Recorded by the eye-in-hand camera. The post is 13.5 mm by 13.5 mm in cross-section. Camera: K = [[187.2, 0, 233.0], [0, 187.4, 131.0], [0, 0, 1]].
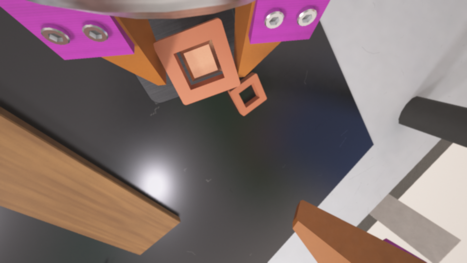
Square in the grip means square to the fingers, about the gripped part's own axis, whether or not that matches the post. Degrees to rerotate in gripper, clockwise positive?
+14°
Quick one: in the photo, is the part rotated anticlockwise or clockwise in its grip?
It's rotated anticlockwise in its grip.
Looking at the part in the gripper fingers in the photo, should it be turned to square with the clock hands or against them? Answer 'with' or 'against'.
with
